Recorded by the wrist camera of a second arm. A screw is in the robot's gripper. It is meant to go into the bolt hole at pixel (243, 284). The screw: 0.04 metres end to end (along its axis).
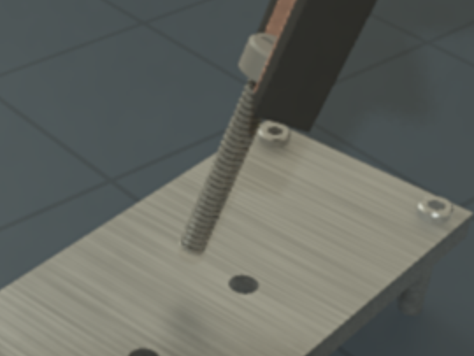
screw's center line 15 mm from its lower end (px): [221, 177]
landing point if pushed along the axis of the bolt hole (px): [188, 281]
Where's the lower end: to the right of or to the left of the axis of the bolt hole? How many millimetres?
left, 10 mm
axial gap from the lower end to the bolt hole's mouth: 8 mm
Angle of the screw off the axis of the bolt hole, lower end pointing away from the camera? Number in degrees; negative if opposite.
-6
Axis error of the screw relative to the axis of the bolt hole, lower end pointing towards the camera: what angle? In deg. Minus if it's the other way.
6
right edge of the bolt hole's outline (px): [258, 285]
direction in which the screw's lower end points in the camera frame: [-0.30, 0.74, 0.60]
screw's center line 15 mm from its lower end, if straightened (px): [196, 177]
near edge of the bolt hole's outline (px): [242, 294]
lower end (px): [191, 247]
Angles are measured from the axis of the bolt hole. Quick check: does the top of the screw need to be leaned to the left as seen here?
Yes.
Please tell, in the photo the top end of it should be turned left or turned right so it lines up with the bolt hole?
left
